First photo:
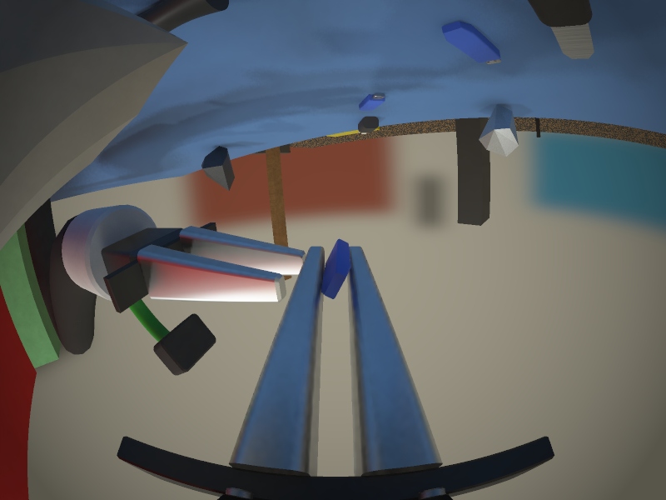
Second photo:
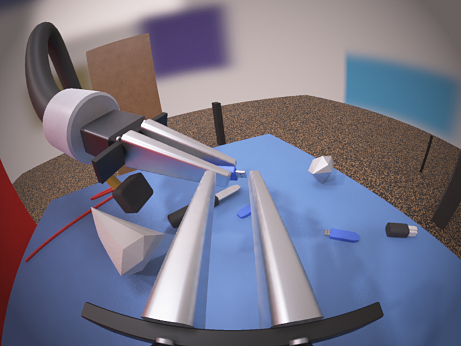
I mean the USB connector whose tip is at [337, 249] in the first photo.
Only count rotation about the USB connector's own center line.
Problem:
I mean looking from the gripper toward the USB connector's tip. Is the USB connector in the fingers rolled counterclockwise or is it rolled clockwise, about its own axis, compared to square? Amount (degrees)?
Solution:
clockwise, 26 degrees
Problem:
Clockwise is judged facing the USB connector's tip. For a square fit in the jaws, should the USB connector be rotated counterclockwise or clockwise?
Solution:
clockwise
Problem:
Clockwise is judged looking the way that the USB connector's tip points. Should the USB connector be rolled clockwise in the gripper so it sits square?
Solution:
no
